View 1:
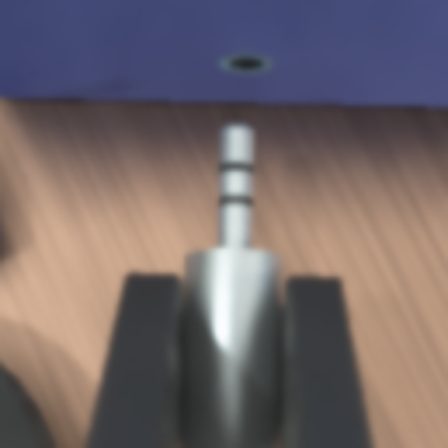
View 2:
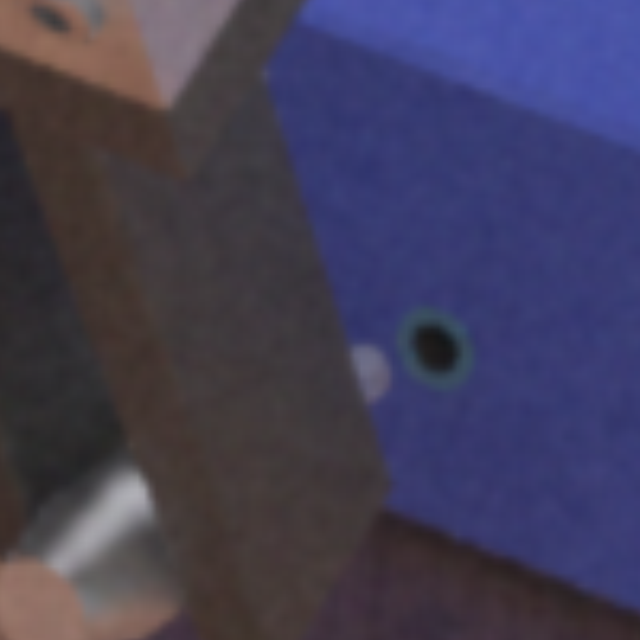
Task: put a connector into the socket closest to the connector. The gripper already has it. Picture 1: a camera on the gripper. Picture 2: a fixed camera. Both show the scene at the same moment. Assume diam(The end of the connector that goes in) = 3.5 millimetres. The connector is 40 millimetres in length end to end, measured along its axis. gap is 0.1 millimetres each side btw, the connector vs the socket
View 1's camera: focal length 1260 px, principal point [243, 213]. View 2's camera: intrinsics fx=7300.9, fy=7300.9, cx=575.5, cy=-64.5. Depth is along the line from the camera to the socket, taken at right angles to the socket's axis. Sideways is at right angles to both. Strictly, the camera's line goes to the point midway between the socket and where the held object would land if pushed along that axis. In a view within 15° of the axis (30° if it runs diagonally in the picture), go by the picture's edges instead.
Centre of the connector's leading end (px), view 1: [237, 127]
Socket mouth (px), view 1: [246, 63]
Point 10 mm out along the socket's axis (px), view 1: [244, 153]
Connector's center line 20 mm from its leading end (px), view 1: [232, 317]
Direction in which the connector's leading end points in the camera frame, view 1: [0.02, -0.97, 0.23]
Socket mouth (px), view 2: [435, 348]
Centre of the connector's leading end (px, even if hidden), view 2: [371, 367]
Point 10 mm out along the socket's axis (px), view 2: [360, 404]
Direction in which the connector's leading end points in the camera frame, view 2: [0.48, -0.32, 0.82]
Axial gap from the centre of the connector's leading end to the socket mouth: 8 mm
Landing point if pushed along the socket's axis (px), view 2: [427, 325]
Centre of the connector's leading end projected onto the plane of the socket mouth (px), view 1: [238, 58]

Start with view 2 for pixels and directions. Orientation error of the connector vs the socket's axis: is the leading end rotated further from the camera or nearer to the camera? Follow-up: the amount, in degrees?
0.1 degrees nearer

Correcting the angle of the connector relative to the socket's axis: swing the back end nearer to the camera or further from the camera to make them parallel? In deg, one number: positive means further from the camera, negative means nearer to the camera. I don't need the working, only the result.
-0.1

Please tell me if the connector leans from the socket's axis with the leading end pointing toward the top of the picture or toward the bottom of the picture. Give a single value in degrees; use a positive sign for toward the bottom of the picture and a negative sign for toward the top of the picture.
+0.3

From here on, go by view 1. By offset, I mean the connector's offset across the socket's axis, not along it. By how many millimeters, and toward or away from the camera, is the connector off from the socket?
1 mm toward the camera.
